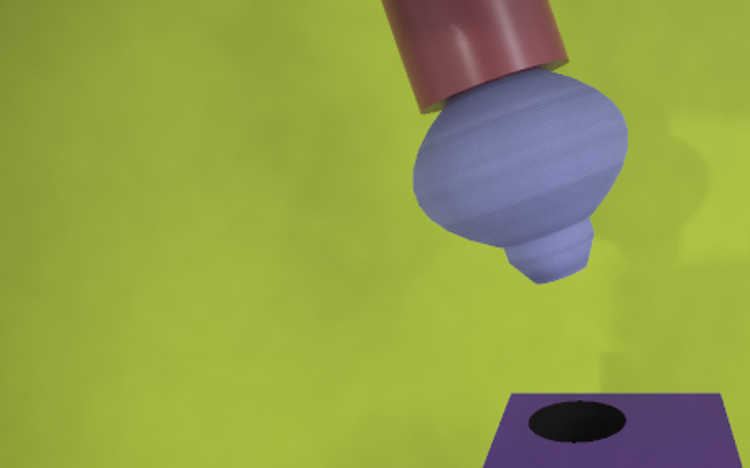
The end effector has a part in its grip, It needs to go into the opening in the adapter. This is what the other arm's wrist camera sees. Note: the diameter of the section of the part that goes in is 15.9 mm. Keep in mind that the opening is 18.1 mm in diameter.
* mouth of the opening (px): (577, 420)
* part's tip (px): (560, 273)
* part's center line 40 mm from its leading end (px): (485, 59)
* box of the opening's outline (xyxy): [528, 400, 625, 442]
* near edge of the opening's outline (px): (578, 442)
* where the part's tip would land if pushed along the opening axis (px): (565, 411)
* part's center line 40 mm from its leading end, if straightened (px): (556, 44)
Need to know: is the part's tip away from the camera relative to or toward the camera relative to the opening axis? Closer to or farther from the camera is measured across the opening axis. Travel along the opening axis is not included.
away
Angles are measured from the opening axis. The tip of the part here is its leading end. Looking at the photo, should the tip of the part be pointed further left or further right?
It should be pointed further left.
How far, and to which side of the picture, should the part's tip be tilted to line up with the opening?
17.6° to the left
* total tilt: 17.7°
